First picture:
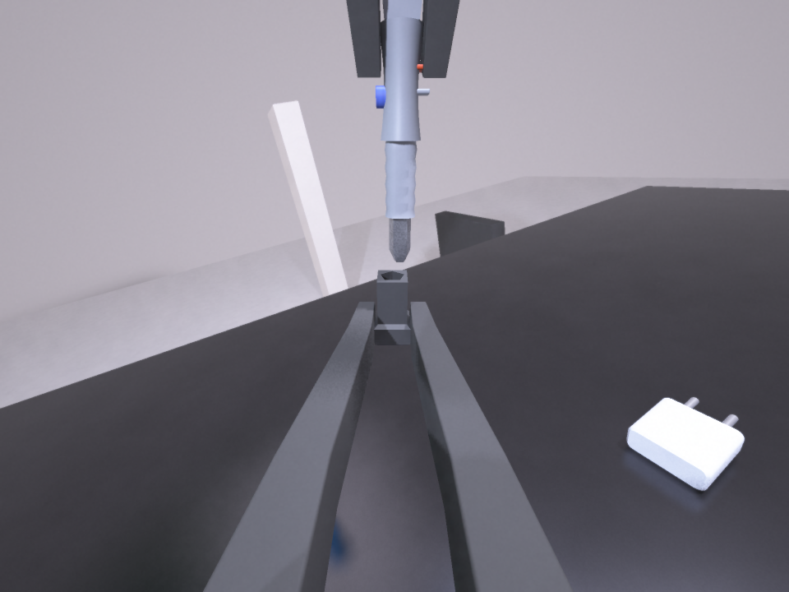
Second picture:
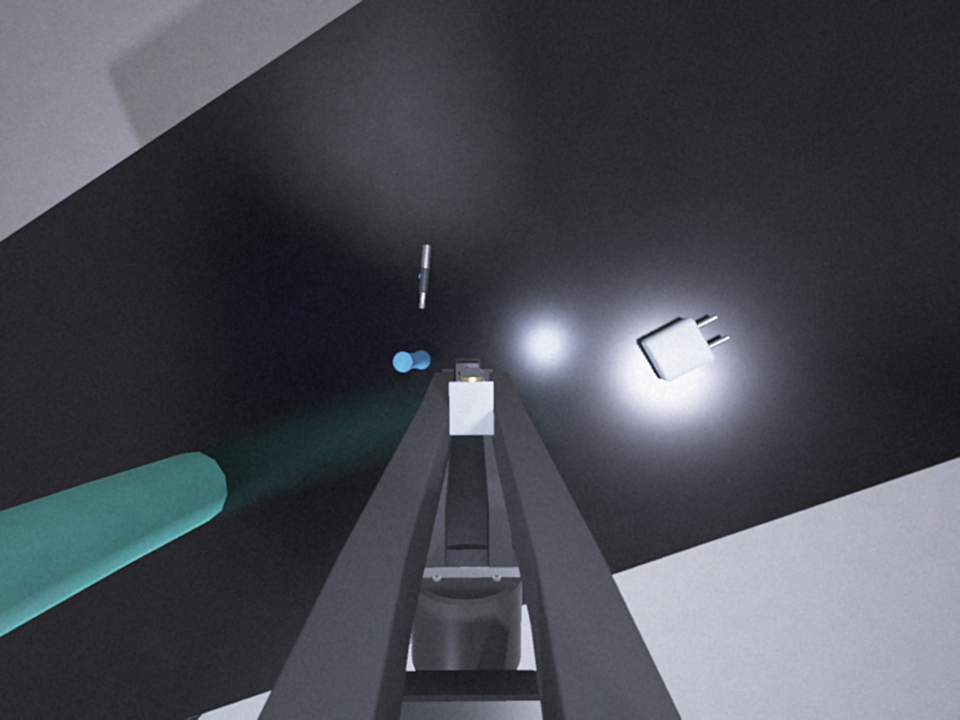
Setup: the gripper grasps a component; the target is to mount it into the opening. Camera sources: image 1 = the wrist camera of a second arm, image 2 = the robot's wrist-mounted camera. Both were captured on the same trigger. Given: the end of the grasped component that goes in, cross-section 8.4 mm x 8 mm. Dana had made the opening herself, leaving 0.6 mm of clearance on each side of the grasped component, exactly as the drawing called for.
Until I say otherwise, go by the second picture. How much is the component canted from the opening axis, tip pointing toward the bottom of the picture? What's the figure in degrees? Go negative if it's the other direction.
-0.1
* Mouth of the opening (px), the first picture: (392, 275)
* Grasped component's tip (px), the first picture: (399, 260)
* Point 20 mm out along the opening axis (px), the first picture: (392, 227)
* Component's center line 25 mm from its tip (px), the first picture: (400, 196)
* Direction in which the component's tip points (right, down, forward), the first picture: [0.00, 0.89, 0.46]
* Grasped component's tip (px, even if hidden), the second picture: (472, 376)
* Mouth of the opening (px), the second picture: (467, 375)
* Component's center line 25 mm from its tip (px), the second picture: (472, 382)
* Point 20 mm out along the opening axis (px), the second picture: (466, 379)
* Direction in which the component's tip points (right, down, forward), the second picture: [-0.02, -0.07, 1.00]
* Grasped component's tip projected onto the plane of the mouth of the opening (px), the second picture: (472, 375)
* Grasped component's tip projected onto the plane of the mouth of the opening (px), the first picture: (399, 275)
